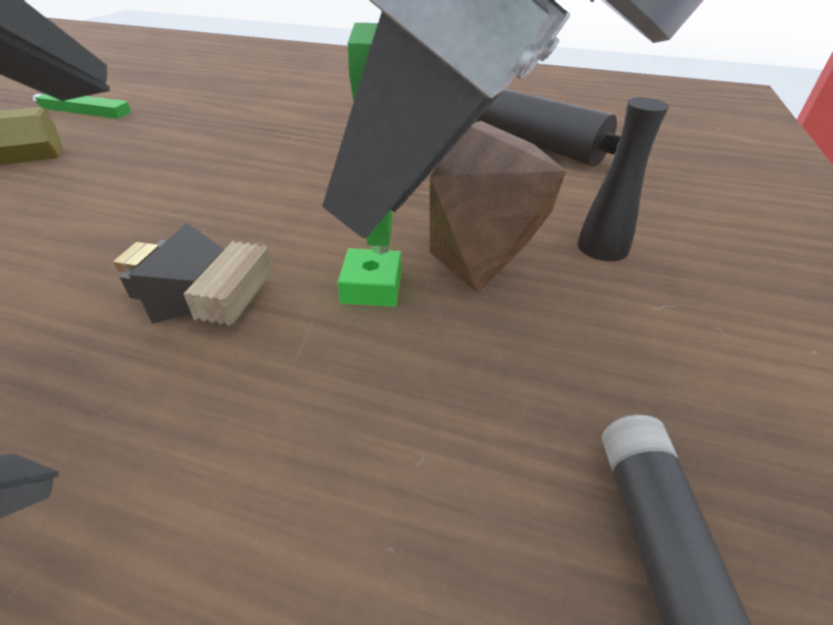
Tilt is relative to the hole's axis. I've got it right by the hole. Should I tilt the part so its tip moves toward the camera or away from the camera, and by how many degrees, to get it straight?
Tip toward the camera, 10°
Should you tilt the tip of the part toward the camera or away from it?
toward
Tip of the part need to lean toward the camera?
Yes
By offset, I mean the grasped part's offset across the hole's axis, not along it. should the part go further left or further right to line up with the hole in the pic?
further left
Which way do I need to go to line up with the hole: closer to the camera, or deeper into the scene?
Deeper into the scene.
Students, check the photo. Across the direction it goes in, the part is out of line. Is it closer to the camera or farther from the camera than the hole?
Closer
